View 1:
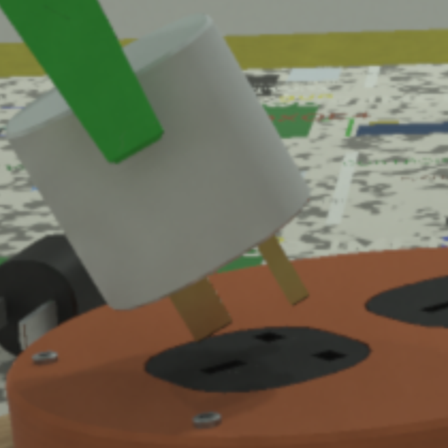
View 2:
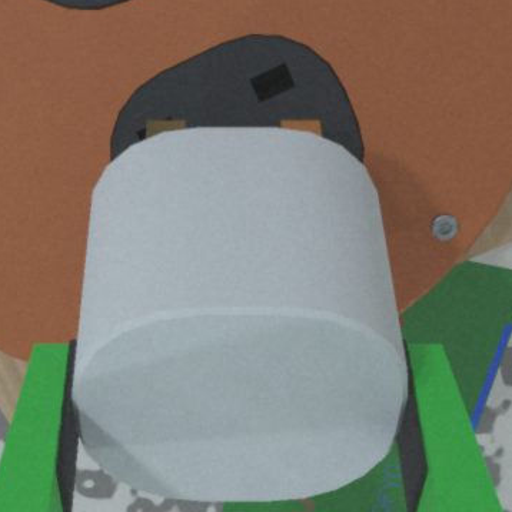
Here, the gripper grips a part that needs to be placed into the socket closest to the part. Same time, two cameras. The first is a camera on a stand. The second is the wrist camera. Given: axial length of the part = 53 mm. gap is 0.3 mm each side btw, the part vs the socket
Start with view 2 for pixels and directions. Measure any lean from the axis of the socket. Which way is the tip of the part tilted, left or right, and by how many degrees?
Right, 3 degrees
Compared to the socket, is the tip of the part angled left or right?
Right.
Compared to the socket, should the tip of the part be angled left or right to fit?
Left.
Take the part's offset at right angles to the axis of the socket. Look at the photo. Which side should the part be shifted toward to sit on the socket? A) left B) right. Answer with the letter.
B
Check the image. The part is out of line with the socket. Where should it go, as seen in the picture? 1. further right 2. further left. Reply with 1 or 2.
1
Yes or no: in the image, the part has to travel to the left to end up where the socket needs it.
No
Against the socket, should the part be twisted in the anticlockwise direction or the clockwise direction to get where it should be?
anticlockwise
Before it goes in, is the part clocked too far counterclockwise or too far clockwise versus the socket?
clockwise
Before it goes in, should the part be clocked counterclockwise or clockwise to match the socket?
counterclockwise
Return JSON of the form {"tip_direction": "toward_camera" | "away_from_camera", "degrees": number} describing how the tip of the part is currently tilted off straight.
{"tip_direction": "toward_camera", "degrees": 23}
